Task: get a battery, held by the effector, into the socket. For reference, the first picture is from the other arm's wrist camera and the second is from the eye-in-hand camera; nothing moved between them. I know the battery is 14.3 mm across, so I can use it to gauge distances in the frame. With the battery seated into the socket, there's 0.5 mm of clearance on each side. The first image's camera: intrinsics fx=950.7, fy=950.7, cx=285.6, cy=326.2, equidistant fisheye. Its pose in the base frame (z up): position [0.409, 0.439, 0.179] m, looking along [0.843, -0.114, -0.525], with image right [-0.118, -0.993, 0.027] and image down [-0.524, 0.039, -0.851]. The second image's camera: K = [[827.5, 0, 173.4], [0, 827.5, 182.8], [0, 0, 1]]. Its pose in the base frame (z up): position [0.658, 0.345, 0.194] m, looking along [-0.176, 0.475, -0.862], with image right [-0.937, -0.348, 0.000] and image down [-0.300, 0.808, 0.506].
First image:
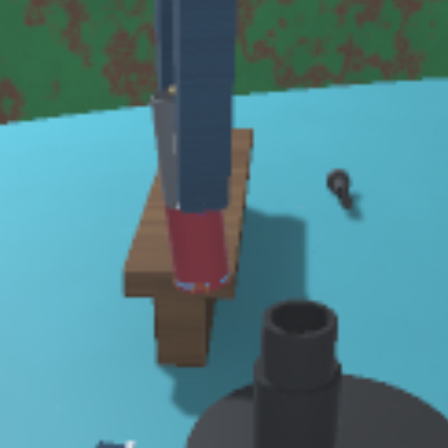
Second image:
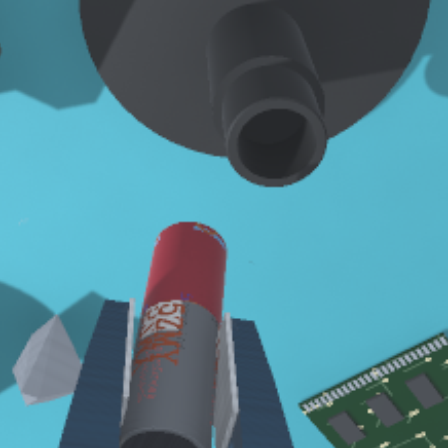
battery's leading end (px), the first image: [202, 281]
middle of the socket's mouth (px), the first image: [300, 317]
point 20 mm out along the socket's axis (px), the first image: [302, 247]
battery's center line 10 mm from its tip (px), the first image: [198, 246]
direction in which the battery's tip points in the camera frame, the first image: [0.08, 0.88, 0.47]
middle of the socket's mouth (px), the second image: [276, 144]
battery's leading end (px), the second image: [190, 249]
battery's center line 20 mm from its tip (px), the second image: [181, 319]
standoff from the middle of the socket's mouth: 6.6 mm
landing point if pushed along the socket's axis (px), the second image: [190, 230]
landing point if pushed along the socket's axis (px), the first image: [203, 304]

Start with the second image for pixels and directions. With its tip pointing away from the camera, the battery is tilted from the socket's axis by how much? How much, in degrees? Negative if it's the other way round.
-3

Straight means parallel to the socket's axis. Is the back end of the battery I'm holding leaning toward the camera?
No.

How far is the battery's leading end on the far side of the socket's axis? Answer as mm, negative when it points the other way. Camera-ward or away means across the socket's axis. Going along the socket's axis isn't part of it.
17.4

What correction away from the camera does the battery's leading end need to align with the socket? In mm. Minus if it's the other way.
-17.4

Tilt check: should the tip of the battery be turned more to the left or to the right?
left

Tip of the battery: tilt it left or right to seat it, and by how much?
Left by 6°

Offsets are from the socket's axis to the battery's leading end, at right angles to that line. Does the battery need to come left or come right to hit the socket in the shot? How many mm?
Right, 18.9 mm

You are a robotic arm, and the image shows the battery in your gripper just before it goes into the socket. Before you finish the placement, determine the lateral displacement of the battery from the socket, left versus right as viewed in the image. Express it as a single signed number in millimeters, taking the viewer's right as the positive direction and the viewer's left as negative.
-18.9 mm

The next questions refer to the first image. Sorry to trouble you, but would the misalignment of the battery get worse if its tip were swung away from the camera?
No

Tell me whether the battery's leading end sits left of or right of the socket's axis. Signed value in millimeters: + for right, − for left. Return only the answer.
-24.9

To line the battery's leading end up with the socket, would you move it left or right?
right
